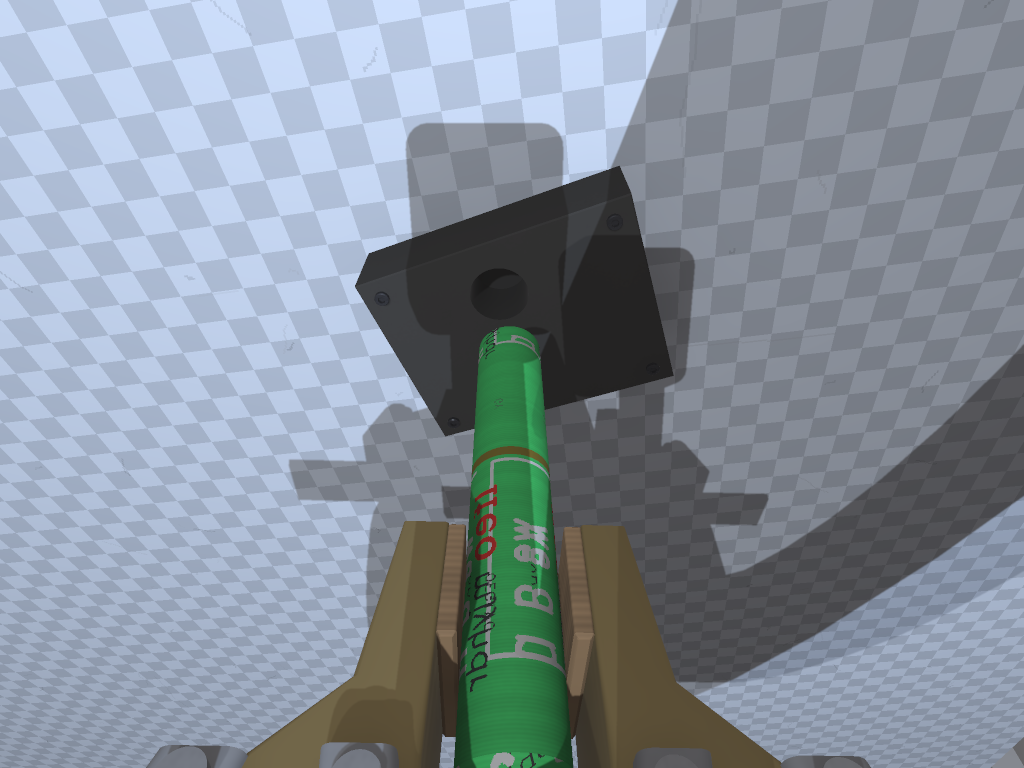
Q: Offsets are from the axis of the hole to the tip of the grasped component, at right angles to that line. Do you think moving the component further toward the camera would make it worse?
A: Yes
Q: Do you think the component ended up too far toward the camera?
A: Yes
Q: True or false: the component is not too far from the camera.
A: True
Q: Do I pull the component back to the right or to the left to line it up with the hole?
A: left
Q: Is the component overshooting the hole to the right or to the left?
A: right
